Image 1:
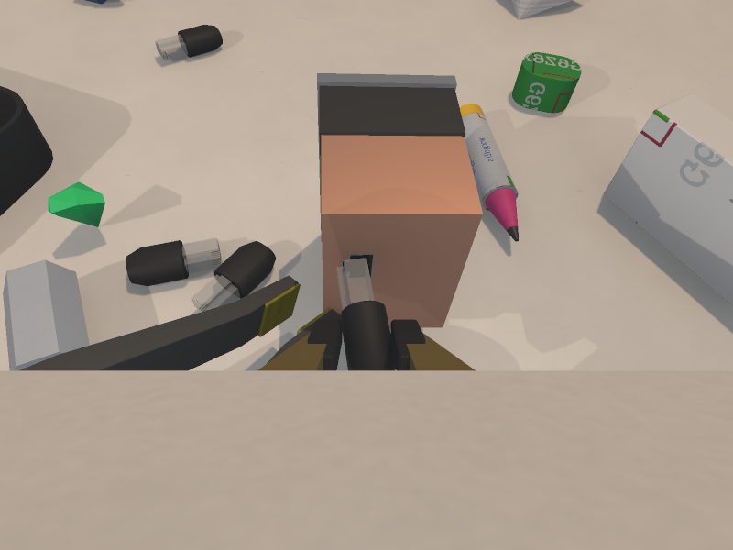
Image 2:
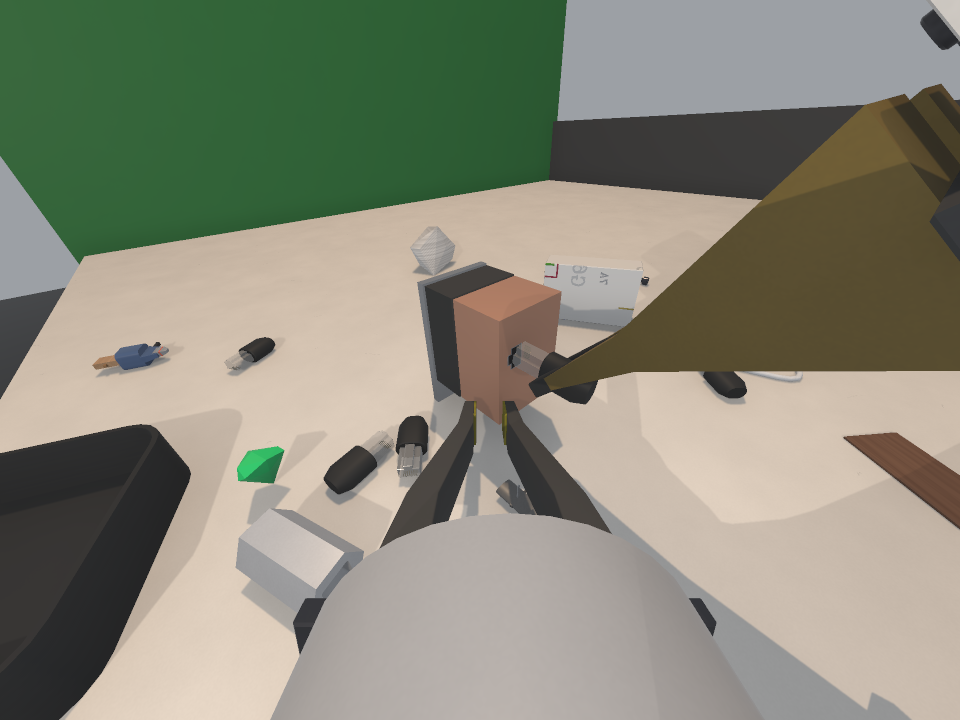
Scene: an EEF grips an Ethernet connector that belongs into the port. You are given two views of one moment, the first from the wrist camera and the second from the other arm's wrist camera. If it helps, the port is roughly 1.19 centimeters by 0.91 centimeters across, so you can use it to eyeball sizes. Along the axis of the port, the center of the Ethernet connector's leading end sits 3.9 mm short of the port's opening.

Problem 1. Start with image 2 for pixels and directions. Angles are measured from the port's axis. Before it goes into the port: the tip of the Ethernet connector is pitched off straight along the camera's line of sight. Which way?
Toward the lens
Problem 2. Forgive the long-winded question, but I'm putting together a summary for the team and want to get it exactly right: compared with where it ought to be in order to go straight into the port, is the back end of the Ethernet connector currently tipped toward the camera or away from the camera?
Away
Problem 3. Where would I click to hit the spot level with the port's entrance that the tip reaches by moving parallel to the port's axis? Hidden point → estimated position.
(513, 350)
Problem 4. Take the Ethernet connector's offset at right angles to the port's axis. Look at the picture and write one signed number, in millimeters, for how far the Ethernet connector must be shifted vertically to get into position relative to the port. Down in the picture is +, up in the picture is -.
+2 mm
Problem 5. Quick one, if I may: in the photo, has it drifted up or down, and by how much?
Up, 2 mm
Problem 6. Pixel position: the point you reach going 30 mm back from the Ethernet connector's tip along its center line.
(574, 383)
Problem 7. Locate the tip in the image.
(519, 353)
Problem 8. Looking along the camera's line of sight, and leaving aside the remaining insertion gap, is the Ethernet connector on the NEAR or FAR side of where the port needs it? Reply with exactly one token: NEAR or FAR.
NEAR
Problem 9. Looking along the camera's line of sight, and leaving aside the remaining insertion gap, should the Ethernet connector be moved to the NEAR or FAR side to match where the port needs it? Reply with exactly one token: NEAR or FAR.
FAR
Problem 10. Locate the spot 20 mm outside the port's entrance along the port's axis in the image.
(548, 373)
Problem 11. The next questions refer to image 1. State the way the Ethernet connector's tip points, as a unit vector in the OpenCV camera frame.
[-0.16, -0.87, 0.47]
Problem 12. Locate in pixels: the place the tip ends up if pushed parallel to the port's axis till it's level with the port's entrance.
(354, 257)
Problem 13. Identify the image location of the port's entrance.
(360, 266)
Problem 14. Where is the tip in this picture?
(354, 268)
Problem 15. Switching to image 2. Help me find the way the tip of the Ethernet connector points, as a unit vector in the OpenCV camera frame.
[-0.75, -0.45, 0.49]
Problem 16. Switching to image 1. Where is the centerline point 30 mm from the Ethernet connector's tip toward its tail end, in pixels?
(371, 362)
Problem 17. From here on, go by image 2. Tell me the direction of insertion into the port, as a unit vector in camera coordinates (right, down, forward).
[-0.67, -0.40, 0.62]
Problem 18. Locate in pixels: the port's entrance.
(516, 356)
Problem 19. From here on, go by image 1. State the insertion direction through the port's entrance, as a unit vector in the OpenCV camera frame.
[-0.05, -0.82, 0.57]
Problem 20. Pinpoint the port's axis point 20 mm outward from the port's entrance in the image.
(363, 322)
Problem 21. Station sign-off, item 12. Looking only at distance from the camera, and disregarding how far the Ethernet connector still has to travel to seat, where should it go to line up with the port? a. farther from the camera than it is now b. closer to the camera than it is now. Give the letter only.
a
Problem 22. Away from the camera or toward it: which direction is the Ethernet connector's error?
Toward the camera.
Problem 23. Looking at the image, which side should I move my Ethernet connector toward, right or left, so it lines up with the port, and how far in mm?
Right, 2 mm
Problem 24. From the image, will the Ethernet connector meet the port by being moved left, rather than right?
No
